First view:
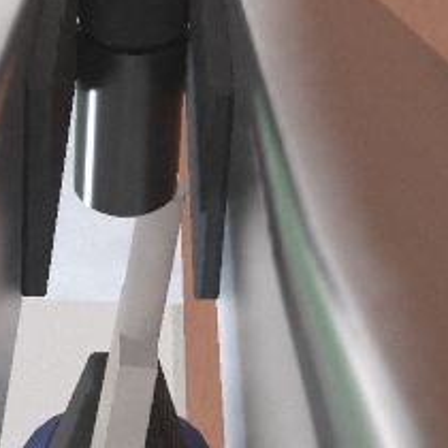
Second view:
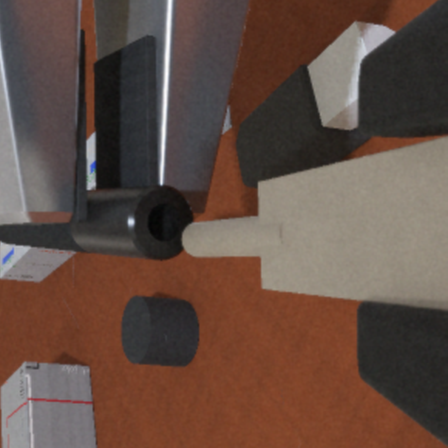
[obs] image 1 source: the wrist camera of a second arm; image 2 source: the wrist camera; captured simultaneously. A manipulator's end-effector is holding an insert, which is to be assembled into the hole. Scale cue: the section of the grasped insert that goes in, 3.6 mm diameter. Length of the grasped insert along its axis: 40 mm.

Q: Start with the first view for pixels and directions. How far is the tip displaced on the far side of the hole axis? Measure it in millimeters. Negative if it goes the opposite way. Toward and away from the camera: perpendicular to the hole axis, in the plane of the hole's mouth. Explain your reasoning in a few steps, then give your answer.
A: The first view: tip at (164, 187), hole at (125, 185)
The second view: tip at (197, 239), hole at (163, 222)
Let g be the gap along the axis, d the offset away from the first view's camera, and s the offset to the right in the first view
s ≈ 3.0 mm
In the first view it looks 0.1 mm out along the axis: 0.79 g - 0.61 d + 0.01 s = 0.1
In the second view it looks 1.7 mm across the axis (down is positive): 1.0 d - 0.03 s = 1.7
Solving: g = 1.5 mm, d = 1.8 mm
Answer: 1.8
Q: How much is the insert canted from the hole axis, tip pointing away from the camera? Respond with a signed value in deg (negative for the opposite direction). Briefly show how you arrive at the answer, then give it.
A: Tip at (164, 187)
20 mm back along its center line: (126, 395)
If it were straight, that would be at (152, 384)
The difference has a component of 13.0 px nearer to the camera
At about 9.83 px/mm, that's 13.0 / 9.83 = 1.3 mm
Its rear end leans asin(1.3 / 20) = 4° that way, so its tip points further from the camera
Answer: 4
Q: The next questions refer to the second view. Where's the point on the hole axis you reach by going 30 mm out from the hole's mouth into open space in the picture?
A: (433, 227)
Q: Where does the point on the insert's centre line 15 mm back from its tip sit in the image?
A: (291, 234)
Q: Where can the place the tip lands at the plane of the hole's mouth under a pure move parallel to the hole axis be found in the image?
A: (188, 239)
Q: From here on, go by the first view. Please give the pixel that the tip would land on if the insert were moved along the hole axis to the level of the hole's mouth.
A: (165, 172)
